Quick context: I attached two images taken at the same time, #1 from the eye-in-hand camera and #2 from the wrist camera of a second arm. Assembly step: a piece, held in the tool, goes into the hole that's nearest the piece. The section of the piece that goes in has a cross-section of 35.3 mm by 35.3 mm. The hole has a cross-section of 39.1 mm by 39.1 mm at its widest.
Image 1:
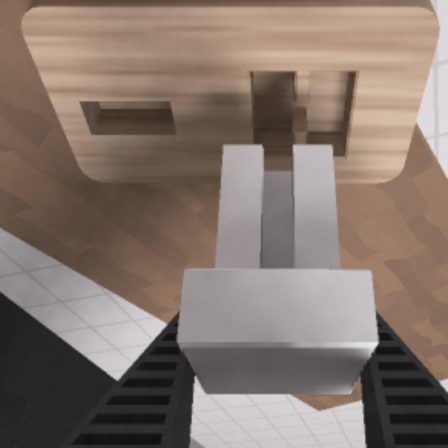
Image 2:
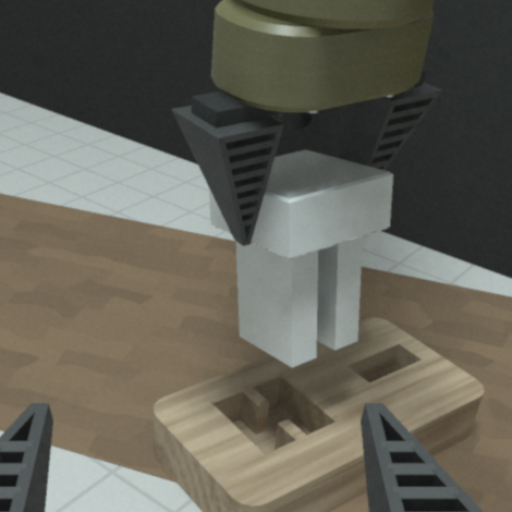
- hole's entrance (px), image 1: [301, 118]
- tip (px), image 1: [277, 180]
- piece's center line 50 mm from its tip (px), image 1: [277, 308]
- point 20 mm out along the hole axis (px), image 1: [302, 151]
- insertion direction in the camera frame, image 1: [0.00, -0.81, 0.59]
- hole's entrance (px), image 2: [273, 410]
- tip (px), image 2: [297, 338]
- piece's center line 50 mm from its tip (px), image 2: [298, 225]
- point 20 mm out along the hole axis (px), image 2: [277, 375]
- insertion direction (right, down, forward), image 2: [-0.03, 0.80, 0.60]
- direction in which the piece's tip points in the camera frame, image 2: [0.05, 0.87, 0.49]
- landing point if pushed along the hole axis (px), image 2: [289, 403]
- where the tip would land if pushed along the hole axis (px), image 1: [277, 119]
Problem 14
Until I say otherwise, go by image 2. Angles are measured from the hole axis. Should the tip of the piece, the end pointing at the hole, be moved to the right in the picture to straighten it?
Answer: No
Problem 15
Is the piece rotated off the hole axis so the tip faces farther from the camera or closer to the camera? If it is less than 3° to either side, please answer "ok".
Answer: closer
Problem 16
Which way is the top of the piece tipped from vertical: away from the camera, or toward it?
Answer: away
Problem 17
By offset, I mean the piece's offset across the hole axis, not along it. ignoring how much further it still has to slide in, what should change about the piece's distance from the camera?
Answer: make it closer
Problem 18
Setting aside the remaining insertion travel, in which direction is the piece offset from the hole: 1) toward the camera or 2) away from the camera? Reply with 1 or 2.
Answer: 2
